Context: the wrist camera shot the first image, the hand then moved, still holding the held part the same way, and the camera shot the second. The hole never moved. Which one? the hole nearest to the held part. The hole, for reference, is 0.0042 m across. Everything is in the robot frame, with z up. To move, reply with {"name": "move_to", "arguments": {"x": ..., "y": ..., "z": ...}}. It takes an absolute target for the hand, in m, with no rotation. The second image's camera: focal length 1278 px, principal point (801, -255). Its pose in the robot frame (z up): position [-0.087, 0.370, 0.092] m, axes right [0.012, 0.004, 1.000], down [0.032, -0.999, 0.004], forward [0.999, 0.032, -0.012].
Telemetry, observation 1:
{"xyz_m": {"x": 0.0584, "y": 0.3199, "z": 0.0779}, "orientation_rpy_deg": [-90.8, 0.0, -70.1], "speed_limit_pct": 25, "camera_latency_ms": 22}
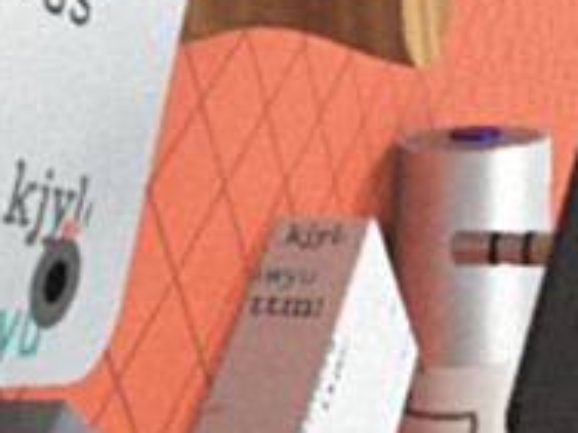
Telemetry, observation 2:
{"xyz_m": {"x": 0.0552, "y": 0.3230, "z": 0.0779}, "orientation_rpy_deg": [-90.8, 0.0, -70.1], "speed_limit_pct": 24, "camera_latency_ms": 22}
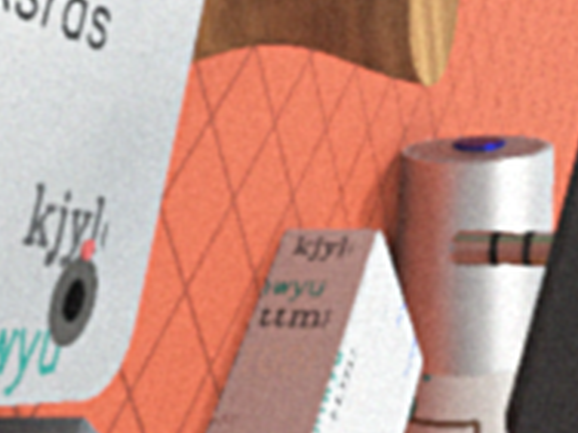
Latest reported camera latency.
22 ms
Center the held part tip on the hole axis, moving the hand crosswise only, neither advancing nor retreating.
{"name": "move_to", "arguments": {"x": 0.0499, "y": 0.3193, "z": 0.0779}}
